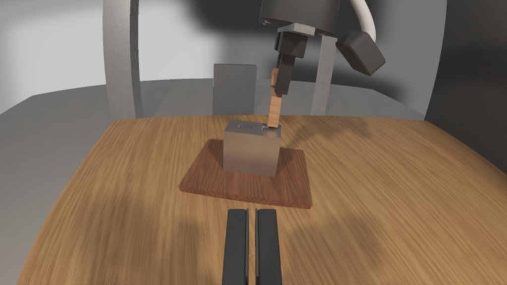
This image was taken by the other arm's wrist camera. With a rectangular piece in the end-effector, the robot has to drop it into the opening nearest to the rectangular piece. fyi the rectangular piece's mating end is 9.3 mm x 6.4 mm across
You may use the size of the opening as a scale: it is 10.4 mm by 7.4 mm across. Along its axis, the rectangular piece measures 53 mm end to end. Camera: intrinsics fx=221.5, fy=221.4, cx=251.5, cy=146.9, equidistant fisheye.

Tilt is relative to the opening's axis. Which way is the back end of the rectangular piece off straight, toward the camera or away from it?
Away from the camera, by 18.4°.
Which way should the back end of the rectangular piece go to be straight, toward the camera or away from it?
Toward the camera, by 18.4°.
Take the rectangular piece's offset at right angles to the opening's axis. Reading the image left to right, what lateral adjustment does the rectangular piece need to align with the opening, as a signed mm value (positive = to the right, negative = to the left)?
-3.4 mm
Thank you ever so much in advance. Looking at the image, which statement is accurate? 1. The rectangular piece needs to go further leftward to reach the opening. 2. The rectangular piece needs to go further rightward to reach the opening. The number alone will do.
1
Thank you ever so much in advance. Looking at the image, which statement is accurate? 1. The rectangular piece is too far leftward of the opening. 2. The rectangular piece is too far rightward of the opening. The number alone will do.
2
